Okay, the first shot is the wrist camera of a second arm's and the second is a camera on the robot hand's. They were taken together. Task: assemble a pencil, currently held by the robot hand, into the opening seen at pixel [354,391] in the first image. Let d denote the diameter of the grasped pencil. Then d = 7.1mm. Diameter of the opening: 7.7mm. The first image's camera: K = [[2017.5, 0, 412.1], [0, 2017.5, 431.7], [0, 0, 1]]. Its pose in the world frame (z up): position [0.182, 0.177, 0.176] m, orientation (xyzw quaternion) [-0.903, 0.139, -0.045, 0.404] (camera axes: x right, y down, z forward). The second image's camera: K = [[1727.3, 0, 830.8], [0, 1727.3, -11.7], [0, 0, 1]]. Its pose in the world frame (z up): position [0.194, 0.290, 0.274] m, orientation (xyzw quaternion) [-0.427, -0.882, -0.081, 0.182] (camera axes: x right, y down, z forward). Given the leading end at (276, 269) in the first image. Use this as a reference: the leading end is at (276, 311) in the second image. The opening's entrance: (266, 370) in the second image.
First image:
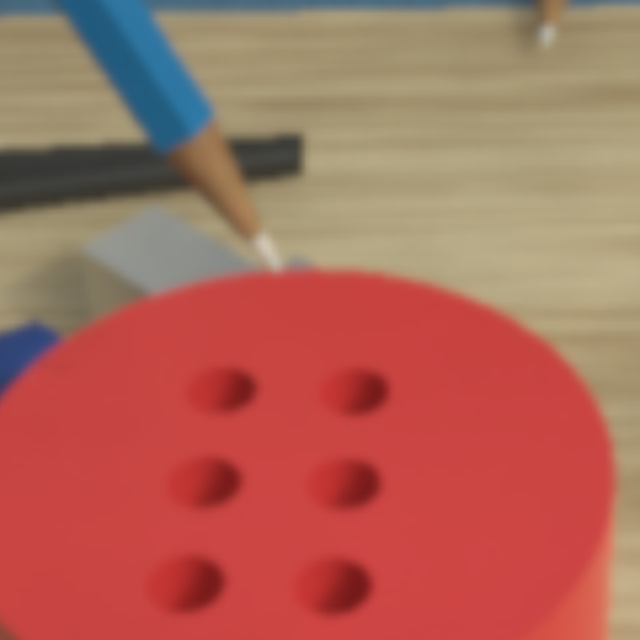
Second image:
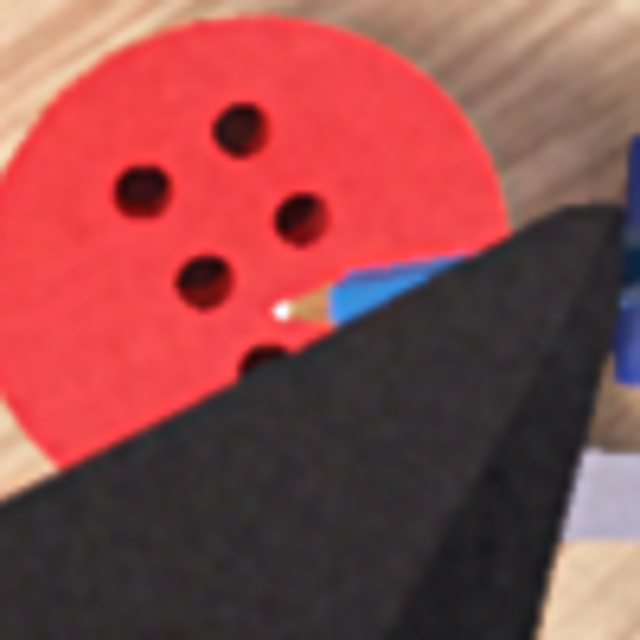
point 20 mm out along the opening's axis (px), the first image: (344, 239)
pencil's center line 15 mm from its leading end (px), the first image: (192, 143)
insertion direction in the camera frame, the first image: [0.03, 0.74, 0.67]
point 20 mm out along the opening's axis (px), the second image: (281, 402)
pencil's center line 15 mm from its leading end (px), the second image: (345, 302)
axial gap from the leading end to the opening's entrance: 24.1 mm
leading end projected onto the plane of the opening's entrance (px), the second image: (259, 282)
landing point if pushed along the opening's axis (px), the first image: (294, 457)
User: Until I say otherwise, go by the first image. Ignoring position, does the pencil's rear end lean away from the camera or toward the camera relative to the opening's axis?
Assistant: away
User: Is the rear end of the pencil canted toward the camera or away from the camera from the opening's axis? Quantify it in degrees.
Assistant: 8° away
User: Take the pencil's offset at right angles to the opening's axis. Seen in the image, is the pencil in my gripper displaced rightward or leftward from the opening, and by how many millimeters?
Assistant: Leftward, 6.7 mm
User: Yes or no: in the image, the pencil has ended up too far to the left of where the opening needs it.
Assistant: Yes
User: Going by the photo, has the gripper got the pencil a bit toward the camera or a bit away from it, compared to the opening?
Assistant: A bit toward the camera, 9.5 mm.
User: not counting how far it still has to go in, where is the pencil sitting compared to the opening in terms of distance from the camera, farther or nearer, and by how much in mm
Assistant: nearer, 9.5 mm
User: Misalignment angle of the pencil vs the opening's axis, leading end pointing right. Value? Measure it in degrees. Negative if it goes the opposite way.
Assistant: 26
